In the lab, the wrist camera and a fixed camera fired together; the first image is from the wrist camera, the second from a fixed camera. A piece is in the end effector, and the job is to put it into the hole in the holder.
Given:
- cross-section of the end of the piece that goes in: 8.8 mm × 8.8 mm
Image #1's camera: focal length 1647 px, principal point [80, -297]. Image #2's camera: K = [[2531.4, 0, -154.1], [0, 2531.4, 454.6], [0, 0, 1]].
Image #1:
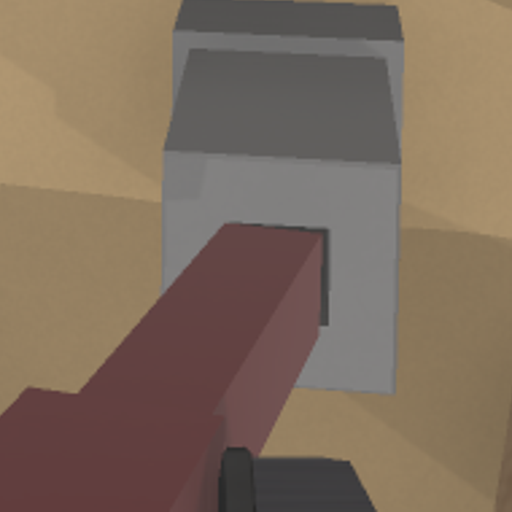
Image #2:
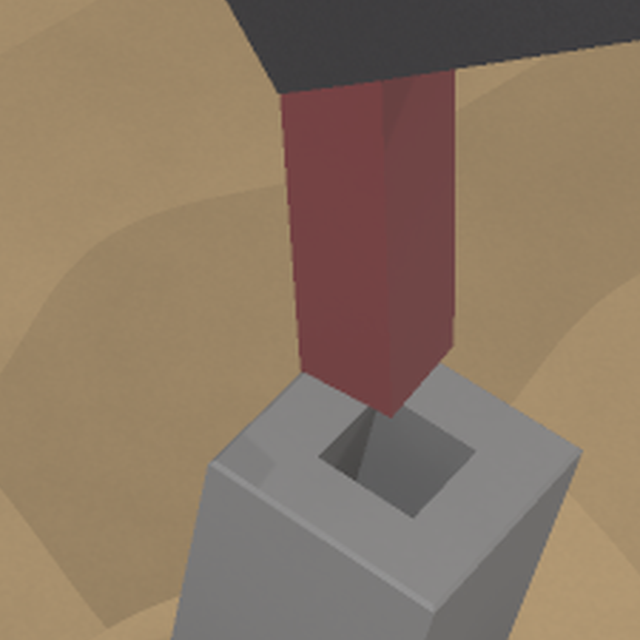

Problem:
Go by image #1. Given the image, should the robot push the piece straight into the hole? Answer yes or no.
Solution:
No. Swing the piece's tail end 9.2° right and 7.5° away from the camera, pivoting on its tip. Move the piece 0.6 mm right and 3.8 mm away from the camera. Then guide it straight in.
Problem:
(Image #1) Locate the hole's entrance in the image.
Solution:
[278, 274]
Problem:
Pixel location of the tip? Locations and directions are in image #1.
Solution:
[272, 277]
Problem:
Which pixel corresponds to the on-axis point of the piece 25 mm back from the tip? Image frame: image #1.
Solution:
[212, 367]
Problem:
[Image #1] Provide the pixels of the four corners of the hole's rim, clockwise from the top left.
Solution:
[229, 222], [330, 228], [328, 326], [227, 319]
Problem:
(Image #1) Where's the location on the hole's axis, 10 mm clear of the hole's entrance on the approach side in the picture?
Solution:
[276, 321]
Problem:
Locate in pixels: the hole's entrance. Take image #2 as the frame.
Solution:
[397, 454]
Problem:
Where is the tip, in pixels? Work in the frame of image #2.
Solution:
[377, 360]
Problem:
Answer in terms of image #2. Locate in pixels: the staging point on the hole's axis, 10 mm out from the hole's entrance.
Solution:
[420, 377]
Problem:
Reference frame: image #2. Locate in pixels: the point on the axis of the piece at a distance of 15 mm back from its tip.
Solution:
[372, 239]
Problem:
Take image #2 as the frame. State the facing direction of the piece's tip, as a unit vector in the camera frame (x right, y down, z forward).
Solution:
[0.19, 0.58, 0.79]
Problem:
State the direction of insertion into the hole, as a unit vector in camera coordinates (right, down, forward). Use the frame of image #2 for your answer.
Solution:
[-0.02, 0.62, 0.79]
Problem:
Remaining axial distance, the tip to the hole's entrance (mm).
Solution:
9.5 mm
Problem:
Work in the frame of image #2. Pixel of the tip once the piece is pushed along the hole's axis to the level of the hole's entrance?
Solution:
[356, 433]
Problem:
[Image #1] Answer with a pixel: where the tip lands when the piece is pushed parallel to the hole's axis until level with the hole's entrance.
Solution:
[274, 235]
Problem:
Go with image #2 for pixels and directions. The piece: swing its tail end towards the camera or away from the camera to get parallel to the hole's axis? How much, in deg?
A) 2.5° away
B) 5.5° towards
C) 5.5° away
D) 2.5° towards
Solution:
C
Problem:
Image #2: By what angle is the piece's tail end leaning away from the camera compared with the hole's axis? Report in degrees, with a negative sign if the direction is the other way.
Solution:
-5.5
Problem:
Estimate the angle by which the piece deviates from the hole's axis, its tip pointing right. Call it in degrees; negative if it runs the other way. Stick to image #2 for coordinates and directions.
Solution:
10.5
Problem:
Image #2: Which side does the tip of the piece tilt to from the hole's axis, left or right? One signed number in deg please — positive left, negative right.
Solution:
-10.5
